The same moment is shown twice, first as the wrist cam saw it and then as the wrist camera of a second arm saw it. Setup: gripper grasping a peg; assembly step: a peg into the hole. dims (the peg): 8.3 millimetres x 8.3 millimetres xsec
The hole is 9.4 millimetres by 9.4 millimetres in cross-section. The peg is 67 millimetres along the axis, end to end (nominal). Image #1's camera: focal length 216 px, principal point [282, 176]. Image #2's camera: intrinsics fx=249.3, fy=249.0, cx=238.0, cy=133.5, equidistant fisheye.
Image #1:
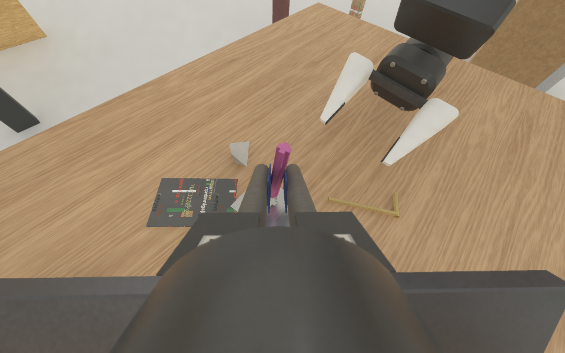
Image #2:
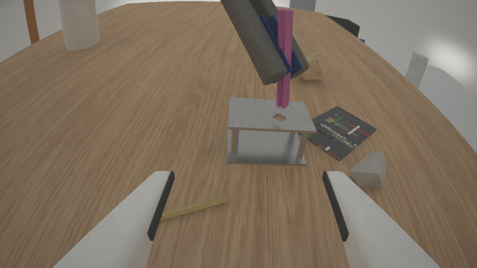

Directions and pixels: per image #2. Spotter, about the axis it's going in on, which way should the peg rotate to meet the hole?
Clockwise
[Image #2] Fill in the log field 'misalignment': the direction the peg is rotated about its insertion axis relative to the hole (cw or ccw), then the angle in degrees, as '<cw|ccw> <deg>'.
ccw 12
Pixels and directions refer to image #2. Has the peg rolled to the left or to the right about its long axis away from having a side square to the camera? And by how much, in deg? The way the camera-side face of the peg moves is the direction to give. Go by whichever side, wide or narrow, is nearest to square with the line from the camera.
Unclear from this view: somewhere between 4° left and 36° right. A closer look or another angle would help.
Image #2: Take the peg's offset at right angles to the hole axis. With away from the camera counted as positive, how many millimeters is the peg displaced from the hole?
-1.4 mm
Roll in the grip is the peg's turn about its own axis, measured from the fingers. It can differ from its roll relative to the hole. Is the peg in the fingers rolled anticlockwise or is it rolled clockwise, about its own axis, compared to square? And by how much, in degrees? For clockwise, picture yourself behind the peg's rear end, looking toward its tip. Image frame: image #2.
27° clockwise
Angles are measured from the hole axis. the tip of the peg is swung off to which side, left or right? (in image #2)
right
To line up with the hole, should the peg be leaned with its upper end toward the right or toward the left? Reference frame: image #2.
Its upper end should be leaned toward the right.
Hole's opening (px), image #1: [271, 200]
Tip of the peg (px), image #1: [273, 193]
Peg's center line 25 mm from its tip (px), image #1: [276, 180]
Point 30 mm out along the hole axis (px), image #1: [272, 183]
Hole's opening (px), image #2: [279, 117]
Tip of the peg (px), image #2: [282, 105]
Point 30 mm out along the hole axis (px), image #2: [286, 80]
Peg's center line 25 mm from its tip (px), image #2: [283, 72]
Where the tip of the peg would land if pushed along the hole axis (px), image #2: [279, 118]
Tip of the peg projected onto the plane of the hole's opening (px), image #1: [272, 199]
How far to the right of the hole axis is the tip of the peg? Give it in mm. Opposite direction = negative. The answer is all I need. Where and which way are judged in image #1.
0.9
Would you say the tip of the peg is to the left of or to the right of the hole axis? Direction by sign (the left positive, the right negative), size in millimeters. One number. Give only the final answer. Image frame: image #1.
-0.9
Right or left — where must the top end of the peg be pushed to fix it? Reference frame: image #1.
It must be pushed to the left.
